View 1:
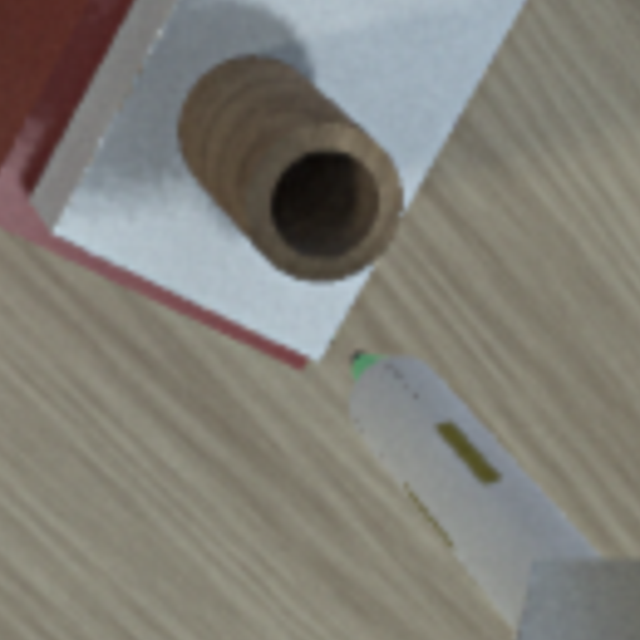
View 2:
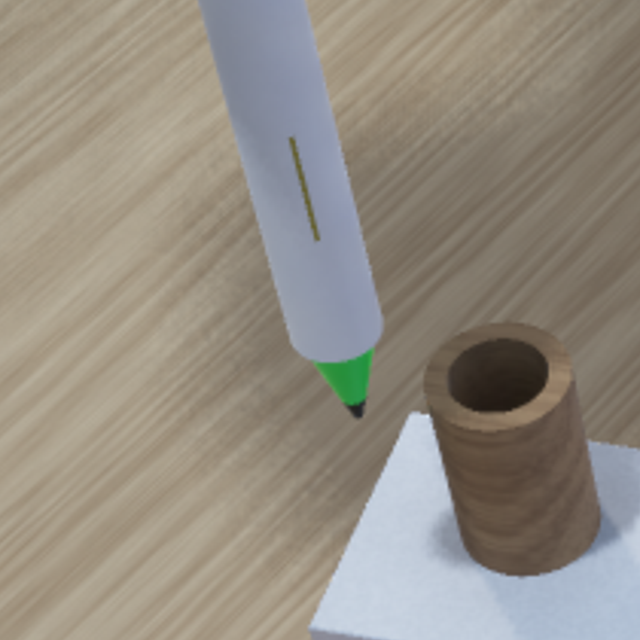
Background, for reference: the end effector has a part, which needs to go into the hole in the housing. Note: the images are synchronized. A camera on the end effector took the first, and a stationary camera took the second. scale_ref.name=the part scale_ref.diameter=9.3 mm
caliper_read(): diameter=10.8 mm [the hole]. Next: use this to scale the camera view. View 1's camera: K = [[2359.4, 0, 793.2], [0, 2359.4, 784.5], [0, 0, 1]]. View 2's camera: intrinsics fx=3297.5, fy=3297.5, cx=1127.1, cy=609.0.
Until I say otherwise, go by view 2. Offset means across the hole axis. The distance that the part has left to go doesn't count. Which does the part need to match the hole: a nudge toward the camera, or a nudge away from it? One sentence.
It needs a nudge away from the camera.

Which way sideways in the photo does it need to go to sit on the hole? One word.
right

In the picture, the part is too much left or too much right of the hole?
Too much left

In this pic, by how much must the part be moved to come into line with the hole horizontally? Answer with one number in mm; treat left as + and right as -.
-14.9 mm
